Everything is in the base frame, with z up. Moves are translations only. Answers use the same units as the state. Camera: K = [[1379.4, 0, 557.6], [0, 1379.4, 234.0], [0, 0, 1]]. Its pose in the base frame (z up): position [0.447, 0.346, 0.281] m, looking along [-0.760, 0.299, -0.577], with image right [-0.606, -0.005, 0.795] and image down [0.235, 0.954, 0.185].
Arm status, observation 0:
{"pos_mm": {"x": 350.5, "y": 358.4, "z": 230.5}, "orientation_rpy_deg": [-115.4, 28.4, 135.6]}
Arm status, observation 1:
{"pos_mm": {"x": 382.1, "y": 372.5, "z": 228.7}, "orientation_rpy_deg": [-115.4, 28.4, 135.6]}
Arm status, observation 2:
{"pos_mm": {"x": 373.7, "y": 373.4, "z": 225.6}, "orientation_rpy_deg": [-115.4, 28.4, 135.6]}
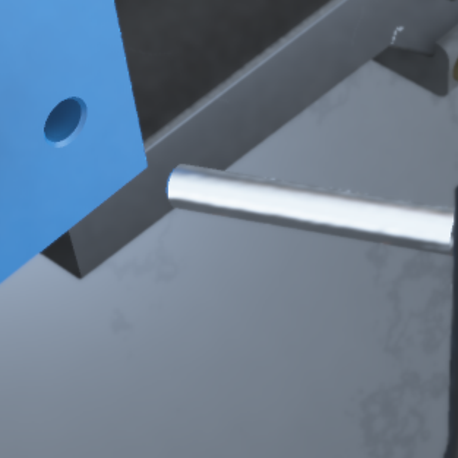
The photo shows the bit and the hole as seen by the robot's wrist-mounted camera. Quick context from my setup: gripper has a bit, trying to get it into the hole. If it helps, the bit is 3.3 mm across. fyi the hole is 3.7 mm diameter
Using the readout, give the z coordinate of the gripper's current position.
225.6 mm
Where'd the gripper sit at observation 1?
{"x": 382.1, "y": 372.5, "z": 228.7}
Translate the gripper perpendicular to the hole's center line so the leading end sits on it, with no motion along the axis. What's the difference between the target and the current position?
{"x": -1.3, "y": 1.0, "z": -0.6}
